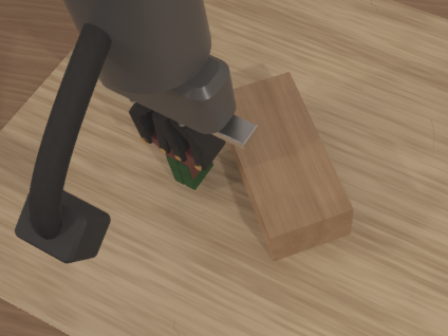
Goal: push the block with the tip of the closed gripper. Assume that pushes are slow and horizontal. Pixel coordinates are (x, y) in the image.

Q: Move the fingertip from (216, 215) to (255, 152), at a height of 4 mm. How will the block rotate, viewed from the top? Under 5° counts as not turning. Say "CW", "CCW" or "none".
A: CW
